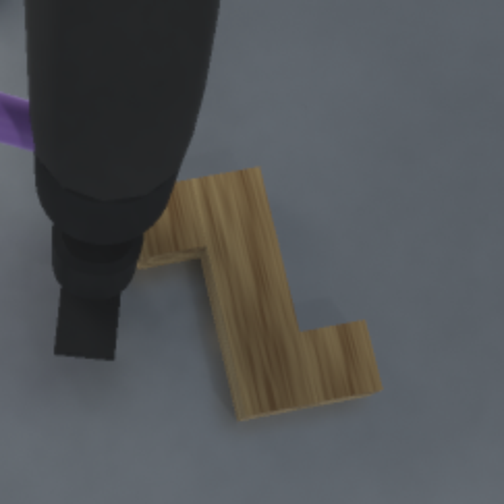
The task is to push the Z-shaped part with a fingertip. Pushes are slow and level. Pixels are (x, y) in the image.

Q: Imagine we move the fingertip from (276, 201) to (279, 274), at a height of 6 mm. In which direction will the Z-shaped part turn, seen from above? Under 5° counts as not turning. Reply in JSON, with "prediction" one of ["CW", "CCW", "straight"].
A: {"prediction": "straight"}
